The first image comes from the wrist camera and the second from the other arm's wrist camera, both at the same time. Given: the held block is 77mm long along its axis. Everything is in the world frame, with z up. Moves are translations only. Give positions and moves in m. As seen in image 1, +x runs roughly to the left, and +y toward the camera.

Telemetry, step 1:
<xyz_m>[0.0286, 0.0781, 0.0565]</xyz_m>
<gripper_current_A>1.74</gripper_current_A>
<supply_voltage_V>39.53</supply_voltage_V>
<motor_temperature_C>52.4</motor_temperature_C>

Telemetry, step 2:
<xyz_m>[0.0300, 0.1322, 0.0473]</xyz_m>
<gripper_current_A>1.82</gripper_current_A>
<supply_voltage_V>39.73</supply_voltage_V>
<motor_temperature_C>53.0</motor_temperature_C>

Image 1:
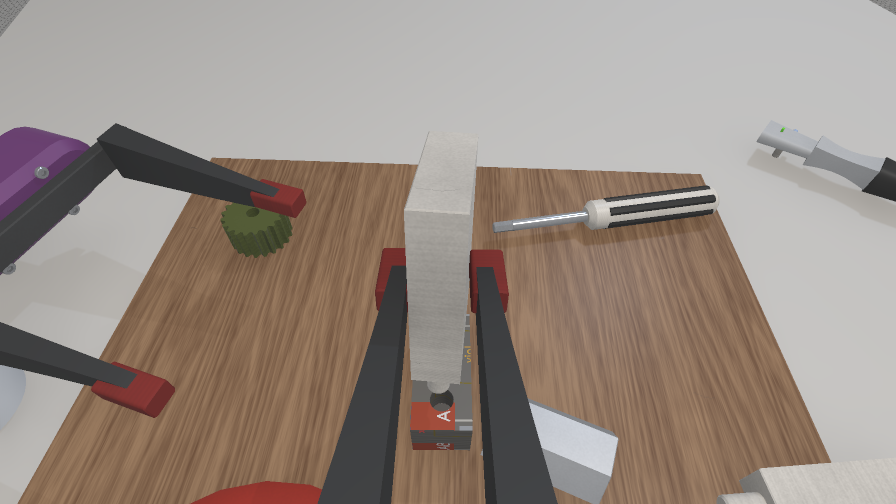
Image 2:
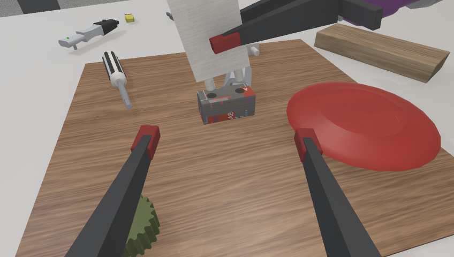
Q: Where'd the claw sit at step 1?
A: [0.0286, 0.0781, 0.0565]
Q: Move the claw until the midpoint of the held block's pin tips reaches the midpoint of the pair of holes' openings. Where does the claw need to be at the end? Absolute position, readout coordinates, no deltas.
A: [0.0301, 0.1322, 0.0386]
